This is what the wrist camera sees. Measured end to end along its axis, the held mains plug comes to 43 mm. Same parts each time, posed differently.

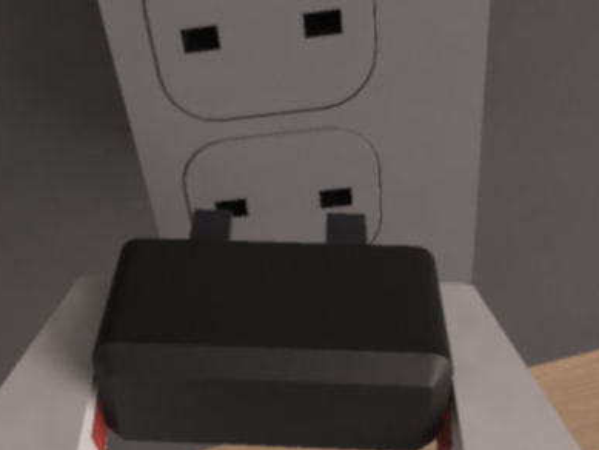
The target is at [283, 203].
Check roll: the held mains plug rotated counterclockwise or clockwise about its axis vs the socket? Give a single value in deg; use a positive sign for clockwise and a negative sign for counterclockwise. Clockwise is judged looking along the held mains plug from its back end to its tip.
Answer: 7.7
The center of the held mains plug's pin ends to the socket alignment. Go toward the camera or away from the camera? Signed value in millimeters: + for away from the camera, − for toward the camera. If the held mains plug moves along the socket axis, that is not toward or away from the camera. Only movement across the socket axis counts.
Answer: 17
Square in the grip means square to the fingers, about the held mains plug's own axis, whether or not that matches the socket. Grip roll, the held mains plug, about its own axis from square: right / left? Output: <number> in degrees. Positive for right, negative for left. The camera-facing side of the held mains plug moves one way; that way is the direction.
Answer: -0.1
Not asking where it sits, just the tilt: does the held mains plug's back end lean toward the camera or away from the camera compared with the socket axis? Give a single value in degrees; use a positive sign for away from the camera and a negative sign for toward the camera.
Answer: 1.3
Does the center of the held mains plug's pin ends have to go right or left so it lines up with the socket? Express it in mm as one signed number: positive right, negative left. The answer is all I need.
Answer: 1

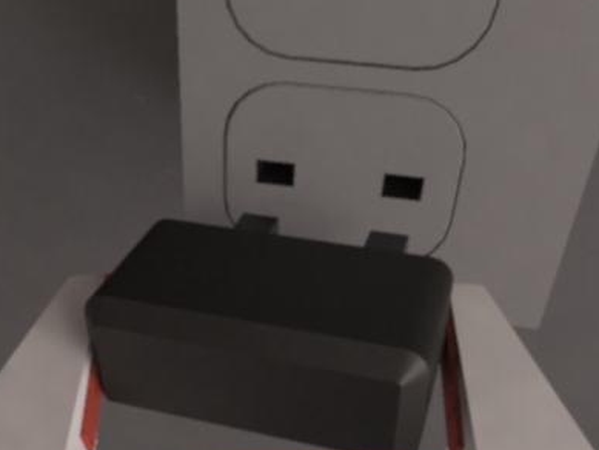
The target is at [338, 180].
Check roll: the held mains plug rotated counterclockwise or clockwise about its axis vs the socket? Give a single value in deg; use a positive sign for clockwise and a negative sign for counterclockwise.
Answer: -3.2
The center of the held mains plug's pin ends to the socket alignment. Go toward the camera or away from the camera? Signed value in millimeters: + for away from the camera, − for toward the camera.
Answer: -5
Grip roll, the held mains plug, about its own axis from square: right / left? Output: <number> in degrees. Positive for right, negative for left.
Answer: -1.5
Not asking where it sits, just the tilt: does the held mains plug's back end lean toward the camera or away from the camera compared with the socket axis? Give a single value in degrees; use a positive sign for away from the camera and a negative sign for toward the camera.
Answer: -0.7
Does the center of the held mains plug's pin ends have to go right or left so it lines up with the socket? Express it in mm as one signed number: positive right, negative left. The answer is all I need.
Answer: 0

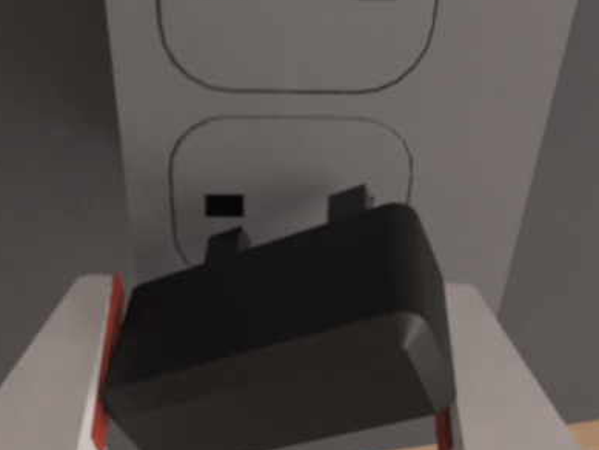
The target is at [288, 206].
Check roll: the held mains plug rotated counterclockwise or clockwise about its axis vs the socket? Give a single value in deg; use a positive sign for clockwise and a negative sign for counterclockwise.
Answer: -25.4
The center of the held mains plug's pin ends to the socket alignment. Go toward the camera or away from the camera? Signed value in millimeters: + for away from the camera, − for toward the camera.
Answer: 0
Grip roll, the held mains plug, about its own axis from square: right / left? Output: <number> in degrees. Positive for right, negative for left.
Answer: -25.6
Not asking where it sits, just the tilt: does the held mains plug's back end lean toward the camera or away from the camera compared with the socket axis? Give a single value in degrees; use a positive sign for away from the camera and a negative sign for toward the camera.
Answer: 5.6
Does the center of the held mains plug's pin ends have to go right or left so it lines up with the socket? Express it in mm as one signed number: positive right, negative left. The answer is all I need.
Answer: 0

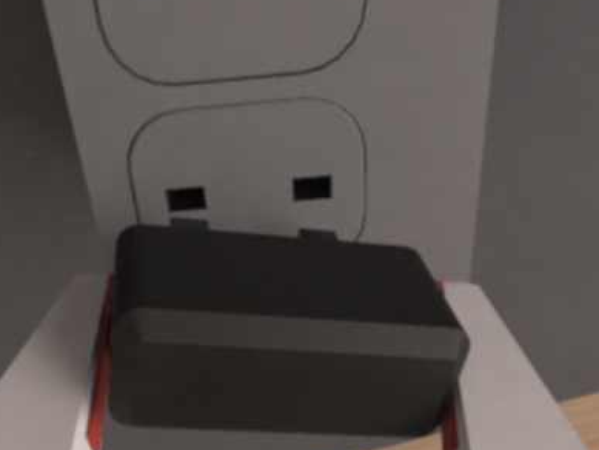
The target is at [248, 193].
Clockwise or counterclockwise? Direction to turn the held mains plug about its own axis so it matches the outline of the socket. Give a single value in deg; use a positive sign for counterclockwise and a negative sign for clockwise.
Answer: 14.2
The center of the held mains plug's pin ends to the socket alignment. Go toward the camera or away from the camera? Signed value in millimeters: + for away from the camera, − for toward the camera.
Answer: -4
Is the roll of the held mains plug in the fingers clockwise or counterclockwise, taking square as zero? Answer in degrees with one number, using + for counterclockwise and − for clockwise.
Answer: -8.8
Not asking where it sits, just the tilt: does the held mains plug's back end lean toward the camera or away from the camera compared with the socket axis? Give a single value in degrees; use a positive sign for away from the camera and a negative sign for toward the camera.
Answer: -2.6
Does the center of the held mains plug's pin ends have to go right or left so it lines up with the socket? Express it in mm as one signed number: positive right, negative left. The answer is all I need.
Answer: 0

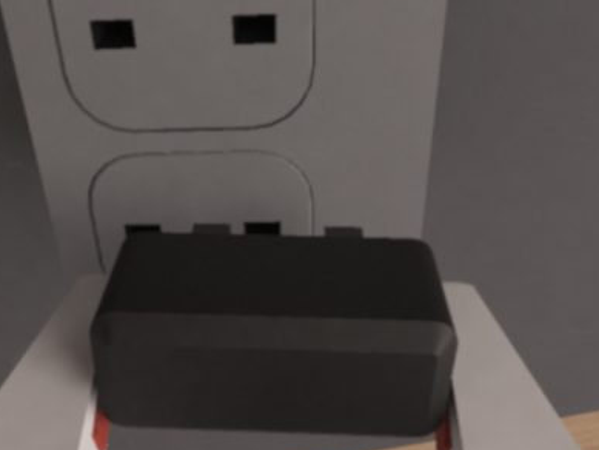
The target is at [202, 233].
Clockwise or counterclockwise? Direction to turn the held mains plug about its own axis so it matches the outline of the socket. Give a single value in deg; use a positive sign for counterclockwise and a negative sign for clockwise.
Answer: 2.6
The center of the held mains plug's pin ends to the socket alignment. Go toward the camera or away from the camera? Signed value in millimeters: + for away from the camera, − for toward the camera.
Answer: 7
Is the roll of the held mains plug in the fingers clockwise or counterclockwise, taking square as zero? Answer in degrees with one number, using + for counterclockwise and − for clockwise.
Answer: 0.0
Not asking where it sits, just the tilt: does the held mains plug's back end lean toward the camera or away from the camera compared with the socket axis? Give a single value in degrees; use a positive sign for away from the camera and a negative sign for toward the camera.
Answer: -4.7
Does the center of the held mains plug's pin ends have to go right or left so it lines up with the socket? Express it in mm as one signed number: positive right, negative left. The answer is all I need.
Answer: -13

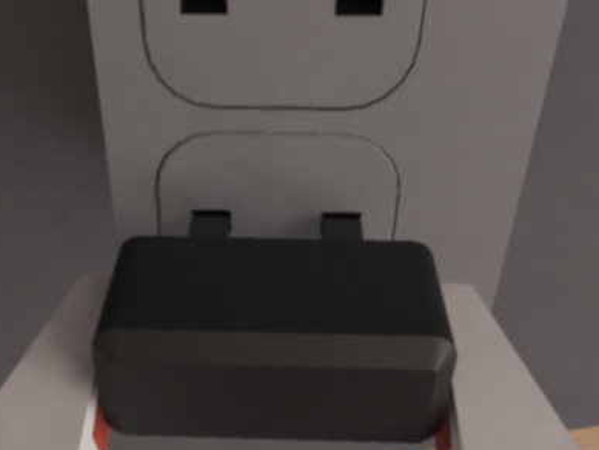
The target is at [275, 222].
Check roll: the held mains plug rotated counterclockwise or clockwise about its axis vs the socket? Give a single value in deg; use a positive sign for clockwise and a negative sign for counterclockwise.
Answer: 0.0
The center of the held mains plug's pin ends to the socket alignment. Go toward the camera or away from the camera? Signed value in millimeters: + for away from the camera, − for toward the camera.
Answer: 0
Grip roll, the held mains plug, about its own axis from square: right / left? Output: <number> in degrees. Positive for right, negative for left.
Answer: 0.0
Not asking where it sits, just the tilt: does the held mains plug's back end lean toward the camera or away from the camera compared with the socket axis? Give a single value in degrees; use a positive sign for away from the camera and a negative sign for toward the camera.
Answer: 0.0
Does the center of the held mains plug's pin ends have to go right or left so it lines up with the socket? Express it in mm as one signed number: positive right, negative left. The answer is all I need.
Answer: 0

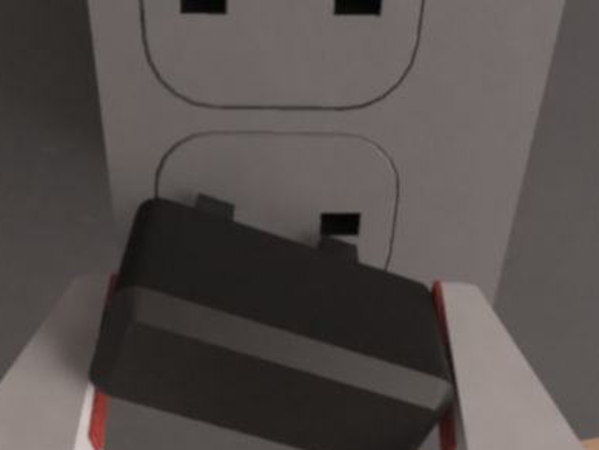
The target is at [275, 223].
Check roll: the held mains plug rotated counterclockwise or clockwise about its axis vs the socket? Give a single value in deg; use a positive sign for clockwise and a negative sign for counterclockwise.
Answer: 19.5
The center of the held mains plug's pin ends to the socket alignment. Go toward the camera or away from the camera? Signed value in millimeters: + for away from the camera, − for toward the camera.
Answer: 0
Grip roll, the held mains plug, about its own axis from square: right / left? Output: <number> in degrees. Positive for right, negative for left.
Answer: 19.5
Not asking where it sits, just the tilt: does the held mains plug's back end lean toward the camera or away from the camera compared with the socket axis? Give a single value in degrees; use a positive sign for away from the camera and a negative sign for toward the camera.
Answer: 0.8
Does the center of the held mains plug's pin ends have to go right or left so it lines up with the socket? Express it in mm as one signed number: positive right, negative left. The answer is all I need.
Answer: 0
